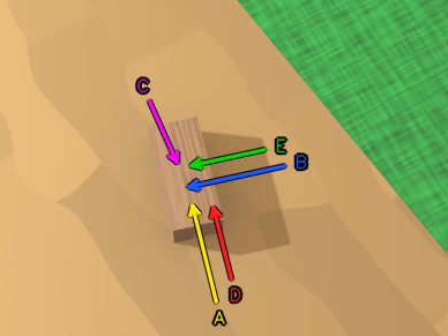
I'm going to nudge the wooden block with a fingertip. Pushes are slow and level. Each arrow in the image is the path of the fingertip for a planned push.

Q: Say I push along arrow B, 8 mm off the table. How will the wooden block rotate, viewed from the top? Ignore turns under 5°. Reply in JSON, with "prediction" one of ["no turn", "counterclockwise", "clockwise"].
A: {"prediction": "clockwise"}
